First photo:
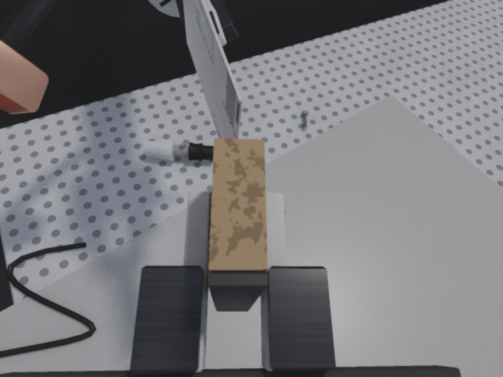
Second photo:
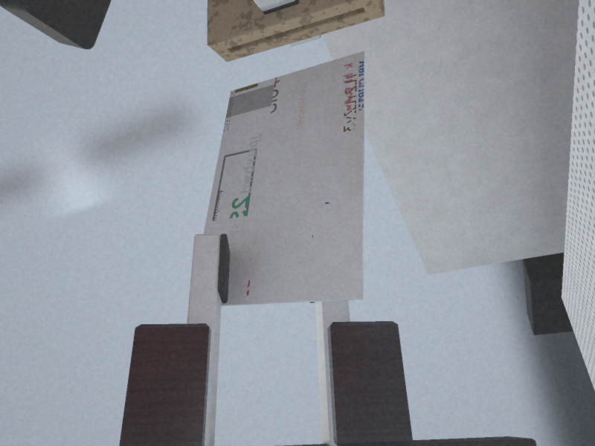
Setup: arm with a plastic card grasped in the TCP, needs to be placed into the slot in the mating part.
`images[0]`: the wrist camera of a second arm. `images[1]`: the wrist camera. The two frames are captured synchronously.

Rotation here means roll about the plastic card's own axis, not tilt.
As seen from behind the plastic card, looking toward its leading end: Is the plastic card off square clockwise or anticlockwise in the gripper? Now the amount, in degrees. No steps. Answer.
Anticlockwise, 30°
